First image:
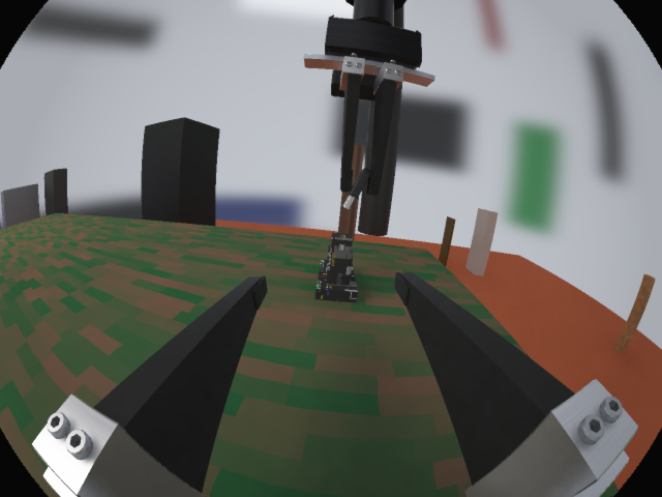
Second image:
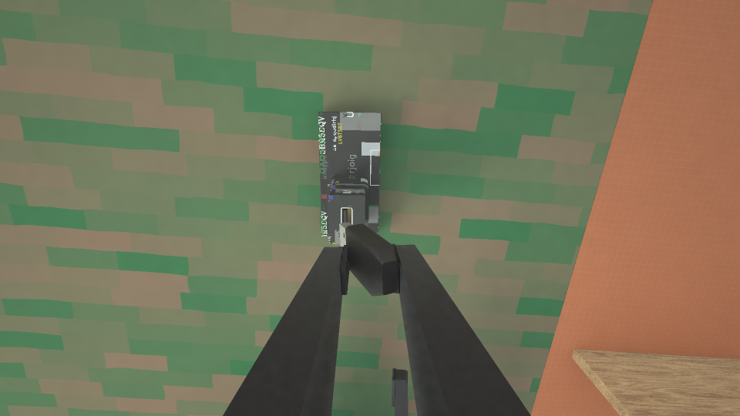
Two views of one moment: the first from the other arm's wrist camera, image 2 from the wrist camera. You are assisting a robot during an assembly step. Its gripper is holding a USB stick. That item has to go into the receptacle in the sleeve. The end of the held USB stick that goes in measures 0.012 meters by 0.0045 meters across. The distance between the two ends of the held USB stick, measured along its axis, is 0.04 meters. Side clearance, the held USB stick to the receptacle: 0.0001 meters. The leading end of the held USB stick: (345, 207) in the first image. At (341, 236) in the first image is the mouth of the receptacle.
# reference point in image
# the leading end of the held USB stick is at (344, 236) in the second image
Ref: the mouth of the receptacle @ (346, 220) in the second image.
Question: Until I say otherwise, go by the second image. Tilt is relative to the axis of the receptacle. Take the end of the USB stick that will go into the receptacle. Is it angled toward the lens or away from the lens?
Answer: Away from the lens

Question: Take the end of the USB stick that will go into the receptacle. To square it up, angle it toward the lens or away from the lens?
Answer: Toward the lens

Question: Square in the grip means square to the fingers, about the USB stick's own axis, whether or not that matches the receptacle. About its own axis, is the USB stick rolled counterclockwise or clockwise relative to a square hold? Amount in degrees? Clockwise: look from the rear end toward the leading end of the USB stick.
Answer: counterclockwise, 0.2 deg

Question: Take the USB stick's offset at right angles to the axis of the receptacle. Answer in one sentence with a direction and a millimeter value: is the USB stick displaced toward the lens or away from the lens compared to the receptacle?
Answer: It is displaced 2.1 mm toward the lens.

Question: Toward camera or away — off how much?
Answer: 2.1 mm toward the camera.

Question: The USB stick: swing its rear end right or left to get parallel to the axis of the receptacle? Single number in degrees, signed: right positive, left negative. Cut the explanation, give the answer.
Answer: -22.7

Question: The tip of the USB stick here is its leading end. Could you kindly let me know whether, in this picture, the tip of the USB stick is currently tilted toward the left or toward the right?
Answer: The tip is tilted toward the left.

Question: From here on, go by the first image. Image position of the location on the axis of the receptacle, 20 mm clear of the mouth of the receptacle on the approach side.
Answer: (344, 214)

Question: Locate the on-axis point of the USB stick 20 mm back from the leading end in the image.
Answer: (356, 188)

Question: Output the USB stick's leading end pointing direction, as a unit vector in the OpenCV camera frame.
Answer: [-0.48, 0.85, 0.22]

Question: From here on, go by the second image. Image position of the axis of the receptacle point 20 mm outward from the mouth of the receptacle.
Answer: (344, 235)

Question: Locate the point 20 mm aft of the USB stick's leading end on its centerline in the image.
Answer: (363, 253)

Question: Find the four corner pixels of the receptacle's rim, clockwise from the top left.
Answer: (341, 208), (351, 208), (351, 231), (341, 231)

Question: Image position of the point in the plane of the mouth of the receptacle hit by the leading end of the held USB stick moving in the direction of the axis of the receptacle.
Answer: (348, 216)

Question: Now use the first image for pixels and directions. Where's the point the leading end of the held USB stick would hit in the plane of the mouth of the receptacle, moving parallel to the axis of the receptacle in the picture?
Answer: (342, 236)

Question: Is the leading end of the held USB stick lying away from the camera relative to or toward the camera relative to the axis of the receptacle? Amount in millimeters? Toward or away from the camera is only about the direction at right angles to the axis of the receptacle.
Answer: away, 2.0 mm

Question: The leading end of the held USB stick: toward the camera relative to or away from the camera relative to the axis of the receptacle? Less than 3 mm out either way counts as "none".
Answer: none

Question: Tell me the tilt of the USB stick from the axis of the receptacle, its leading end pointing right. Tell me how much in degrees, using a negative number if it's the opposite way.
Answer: -23.2
